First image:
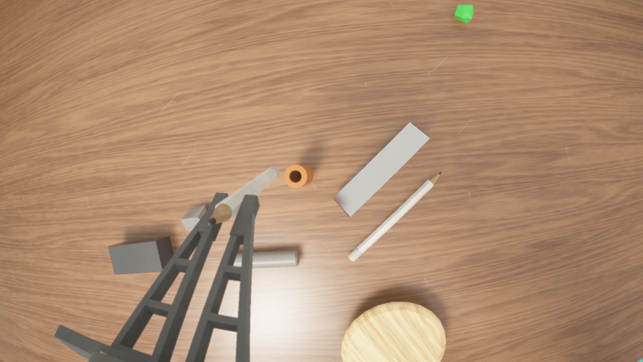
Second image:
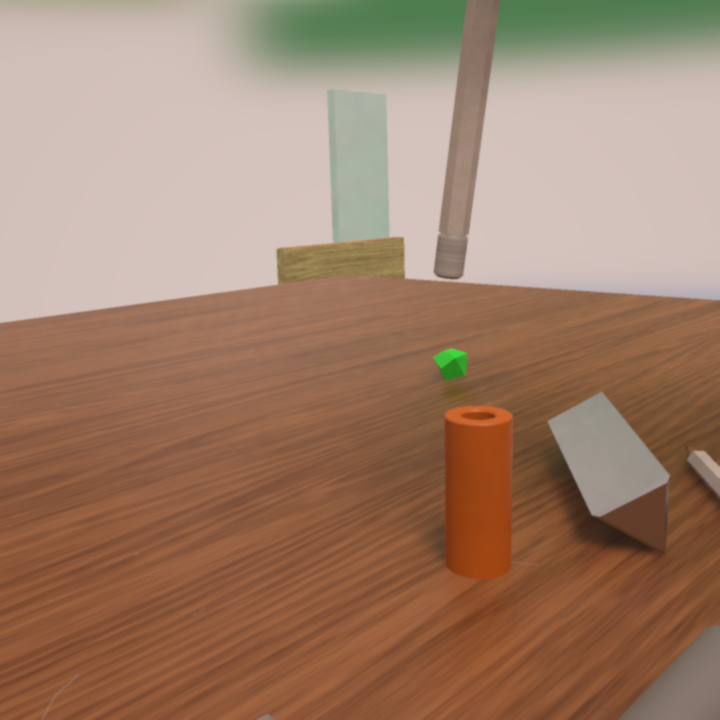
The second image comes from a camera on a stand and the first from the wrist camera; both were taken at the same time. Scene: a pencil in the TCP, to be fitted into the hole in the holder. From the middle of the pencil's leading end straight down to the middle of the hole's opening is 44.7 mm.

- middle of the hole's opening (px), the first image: (295, 176)
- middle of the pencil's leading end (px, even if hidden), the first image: (273, 172)
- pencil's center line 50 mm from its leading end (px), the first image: (258, 183)
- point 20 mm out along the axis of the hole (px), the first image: (291, 176)
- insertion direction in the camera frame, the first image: [0.08, -0.03, 1.00]
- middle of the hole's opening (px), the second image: (478, 414)
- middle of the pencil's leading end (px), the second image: (447, 276)
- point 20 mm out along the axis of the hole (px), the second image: (478, 353)
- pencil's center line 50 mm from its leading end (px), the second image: (470, 104)
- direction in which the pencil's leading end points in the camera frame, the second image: [-0.09, 0.95, 0.29]
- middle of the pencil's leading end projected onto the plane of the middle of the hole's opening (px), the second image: (448, 418)
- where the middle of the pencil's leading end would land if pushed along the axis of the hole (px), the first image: (284, 172)
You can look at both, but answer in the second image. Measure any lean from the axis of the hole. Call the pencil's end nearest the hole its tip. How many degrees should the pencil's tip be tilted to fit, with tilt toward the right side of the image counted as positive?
8°
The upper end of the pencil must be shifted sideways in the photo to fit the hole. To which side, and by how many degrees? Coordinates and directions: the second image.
Left, 8°
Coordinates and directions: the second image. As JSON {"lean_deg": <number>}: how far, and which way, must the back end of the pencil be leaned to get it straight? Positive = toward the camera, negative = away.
{"lean_deg": -4}
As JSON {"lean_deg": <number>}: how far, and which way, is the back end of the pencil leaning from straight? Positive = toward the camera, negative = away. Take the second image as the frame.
{"lean_deg": 4}
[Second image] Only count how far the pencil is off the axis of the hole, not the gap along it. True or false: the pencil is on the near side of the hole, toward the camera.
True
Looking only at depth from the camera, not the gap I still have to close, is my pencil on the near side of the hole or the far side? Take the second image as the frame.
It's on the near side.
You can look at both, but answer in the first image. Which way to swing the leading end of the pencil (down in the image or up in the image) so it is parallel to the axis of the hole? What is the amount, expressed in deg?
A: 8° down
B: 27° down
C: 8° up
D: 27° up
A
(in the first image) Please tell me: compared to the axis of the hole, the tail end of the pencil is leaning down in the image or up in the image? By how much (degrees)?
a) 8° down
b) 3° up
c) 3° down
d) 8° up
a
